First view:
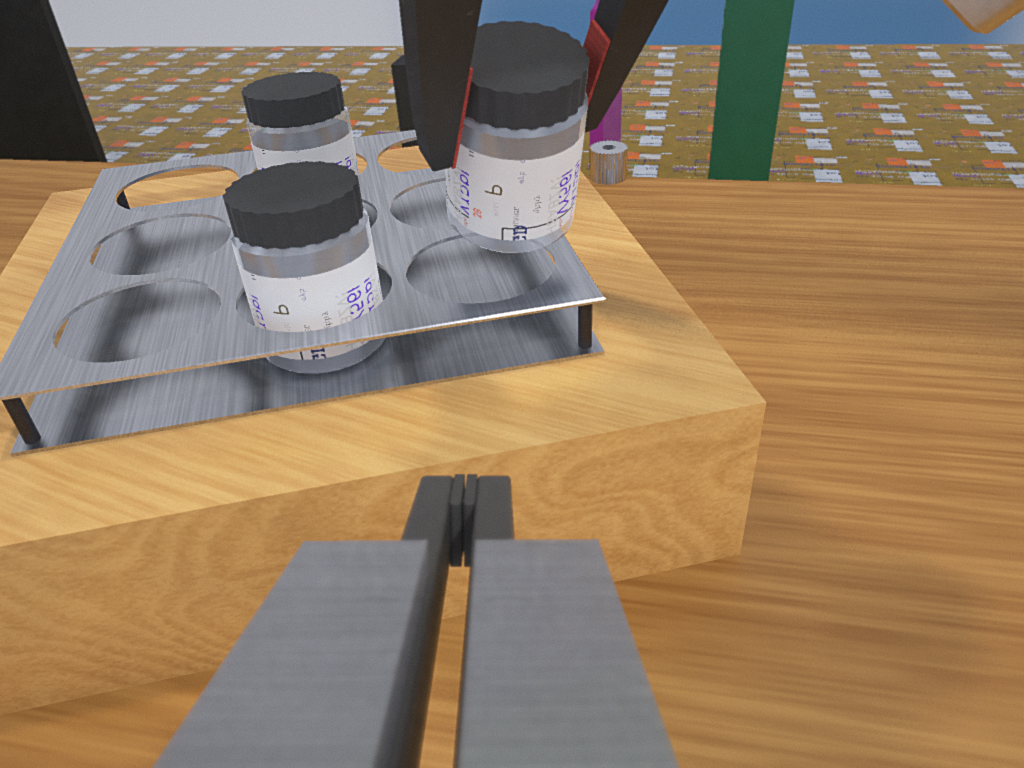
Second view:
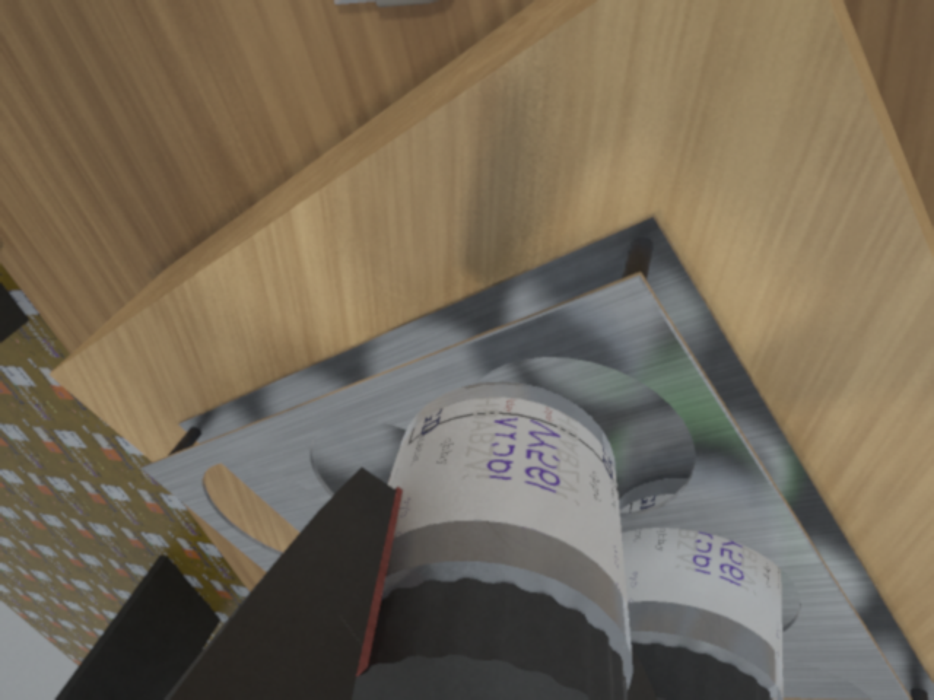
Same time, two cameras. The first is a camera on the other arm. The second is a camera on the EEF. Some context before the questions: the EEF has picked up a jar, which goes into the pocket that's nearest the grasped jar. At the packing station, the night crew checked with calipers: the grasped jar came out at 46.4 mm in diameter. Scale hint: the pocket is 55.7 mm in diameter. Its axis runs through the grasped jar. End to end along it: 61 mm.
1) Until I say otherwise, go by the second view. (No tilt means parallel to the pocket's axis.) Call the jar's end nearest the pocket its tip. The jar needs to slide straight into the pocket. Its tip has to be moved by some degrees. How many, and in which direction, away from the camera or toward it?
12 degrees, toward the camera.
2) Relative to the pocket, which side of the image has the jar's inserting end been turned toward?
Left
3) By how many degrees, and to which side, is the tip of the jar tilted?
9° to the left
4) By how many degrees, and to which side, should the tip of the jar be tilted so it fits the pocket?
9° to the right
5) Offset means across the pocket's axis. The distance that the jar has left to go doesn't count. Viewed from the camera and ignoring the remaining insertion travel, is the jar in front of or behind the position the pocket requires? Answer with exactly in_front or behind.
in_front
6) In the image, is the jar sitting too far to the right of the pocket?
No
